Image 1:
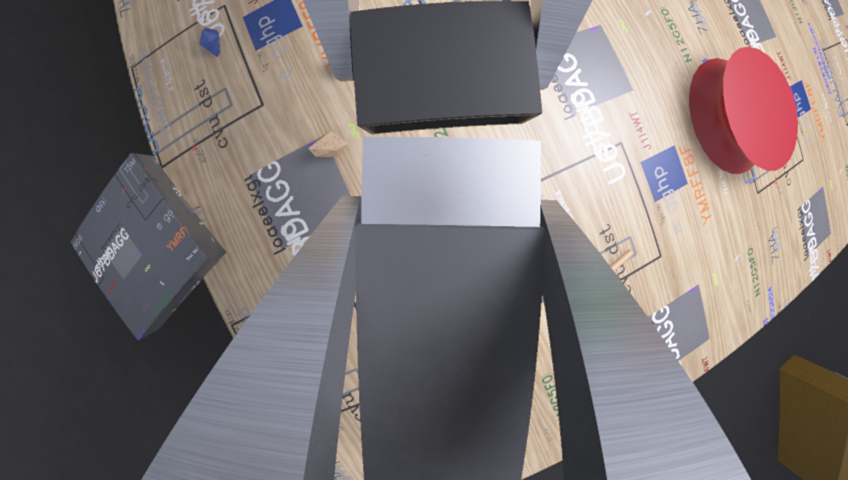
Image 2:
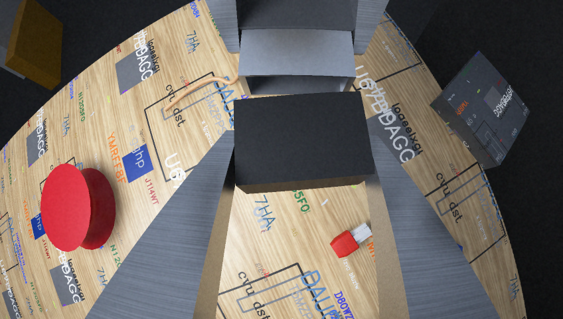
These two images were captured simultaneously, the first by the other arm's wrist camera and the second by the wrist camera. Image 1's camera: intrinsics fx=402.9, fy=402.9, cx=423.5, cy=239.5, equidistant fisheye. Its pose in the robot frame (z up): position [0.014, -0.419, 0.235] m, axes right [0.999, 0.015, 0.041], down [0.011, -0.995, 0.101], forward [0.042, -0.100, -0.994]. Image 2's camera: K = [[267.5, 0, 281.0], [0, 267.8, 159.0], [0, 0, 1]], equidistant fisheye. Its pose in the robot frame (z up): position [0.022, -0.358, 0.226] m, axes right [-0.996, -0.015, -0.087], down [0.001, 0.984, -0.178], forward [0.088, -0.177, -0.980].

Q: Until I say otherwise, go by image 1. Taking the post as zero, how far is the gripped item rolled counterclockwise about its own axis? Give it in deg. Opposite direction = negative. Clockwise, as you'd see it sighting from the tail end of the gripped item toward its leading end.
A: 0
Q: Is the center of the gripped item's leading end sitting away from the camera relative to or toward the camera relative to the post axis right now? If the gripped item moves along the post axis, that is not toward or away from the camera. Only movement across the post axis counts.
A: away
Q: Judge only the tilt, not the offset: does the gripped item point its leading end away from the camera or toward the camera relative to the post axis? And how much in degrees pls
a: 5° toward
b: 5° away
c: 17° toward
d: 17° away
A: b
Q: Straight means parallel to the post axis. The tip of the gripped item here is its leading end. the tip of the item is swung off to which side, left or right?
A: right
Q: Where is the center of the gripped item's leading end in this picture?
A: [448, 123]
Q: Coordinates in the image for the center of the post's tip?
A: [450, 143]
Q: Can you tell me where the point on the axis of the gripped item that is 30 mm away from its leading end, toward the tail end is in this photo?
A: [439, 23]
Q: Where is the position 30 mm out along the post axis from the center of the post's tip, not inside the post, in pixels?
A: [451, 37]
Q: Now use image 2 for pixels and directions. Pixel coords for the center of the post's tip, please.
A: [296, 86]
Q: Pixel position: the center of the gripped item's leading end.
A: [297, 107]
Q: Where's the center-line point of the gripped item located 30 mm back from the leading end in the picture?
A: [304, 181]
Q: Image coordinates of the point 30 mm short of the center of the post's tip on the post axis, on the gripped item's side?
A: [296, 162]
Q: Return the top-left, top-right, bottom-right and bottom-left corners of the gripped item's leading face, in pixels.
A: [233, 99], [360, 90], [348, 115], [243, 123]
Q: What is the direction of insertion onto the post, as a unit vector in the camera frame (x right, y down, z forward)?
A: [0.01, -0.99, 0.16]
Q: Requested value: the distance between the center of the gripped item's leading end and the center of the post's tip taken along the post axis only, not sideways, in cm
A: 0.66 cm
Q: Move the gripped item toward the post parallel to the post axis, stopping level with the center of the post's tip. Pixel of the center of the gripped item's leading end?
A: [296, 92]
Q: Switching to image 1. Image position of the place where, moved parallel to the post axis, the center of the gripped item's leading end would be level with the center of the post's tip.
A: [448, 146]
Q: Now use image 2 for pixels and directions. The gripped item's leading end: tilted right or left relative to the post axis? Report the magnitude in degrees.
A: left, 5°
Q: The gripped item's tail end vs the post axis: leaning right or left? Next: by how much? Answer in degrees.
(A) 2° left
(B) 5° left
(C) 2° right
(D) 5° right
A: D
